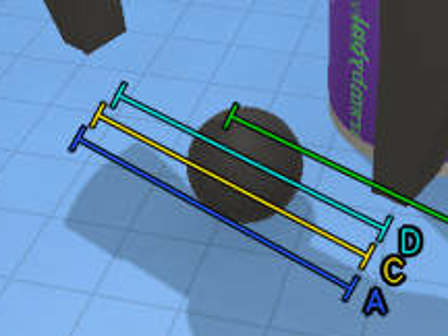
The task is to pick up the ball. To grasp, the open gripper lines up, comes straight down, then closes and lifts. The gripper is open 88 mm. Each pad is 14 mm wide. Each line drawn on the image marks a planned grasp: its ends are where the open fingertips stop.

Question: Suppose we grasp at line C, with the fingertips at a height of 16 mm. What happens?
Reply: It's held firmly, and lifts cleanly.
